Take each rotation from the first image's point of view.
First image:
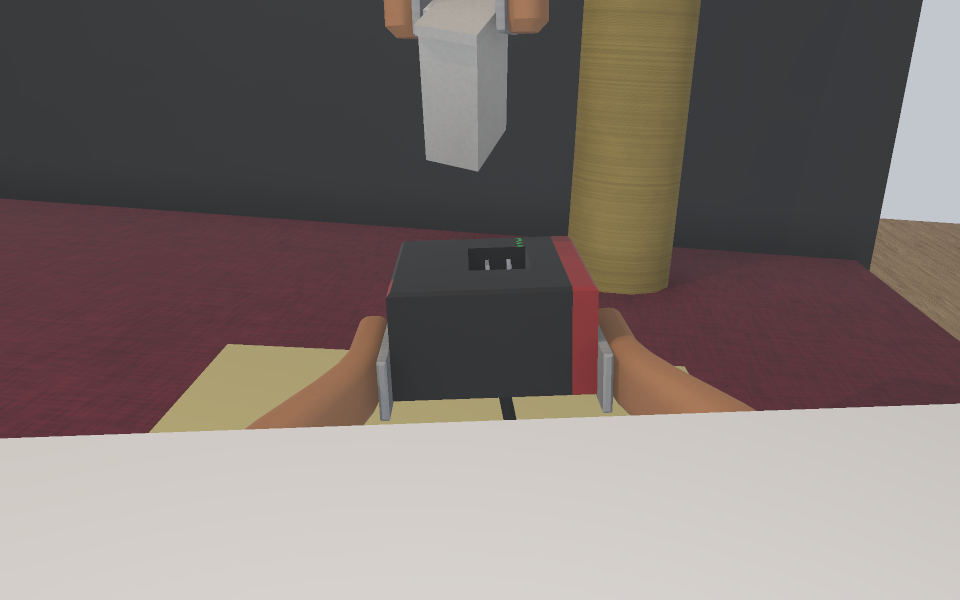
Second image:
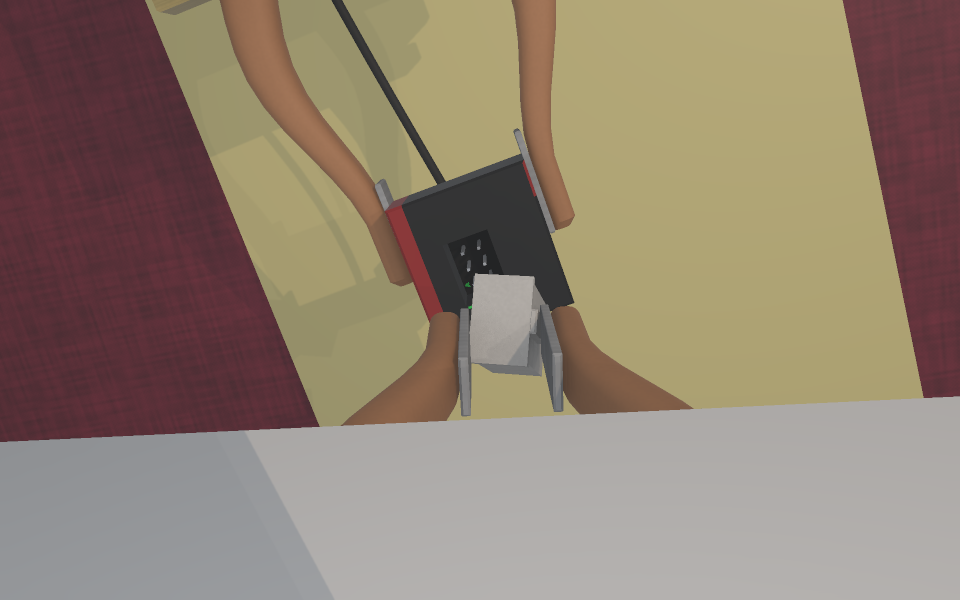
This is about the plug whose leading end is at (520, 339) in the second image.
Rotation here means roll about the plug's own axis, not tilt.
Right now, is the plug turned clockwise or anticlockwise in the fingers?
clockwise
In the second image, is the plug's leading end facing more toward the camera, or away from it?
away
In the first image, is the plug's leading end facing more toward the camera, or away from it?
away
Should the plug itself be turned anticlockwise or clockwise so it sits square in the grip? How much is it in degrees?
anticlockwise, 8°
